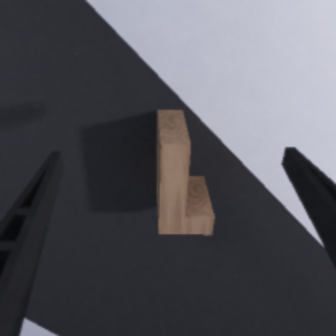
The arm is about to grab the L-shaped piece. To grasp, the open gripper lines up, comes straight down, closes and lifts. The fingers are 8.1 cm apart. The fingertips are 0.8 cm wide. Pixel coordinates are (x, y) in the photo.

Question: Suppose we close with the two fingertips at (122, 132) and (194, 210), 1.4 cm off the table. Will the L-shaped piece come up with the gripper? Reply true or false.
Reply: false
